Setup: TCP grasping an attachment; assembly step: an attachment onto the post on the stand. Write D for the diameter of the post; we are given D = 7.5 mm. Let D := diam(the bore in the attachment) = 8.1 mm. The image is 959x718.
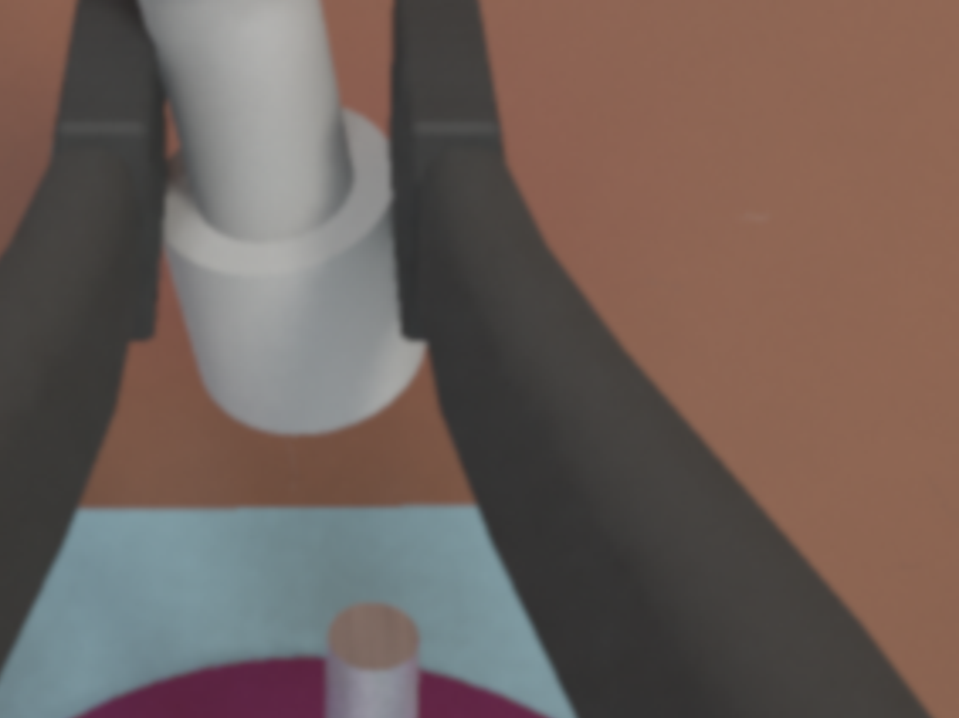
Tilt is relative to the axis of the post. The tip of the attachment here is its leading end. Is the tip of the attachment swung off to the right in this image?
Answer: Yes.
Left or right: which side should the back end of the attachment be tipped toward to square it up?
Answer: Right
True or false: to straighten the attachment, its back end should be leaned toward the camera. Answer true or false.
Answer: false
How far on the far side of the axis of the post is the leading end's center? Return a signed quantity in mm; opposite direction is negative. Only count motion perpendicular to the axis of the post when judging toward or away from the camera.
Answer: +2.3
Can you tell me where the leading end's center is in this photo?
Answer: (312,344)
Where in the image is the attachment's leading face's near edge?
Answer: (312,436)
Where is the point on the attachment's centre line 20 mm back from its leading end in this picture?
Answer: (267,156)
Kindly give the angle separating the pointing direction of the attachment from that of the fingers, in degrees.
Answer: 79.8 degrees
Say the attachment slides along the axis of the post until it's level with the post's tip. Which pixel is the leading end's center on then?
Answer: (309,613)
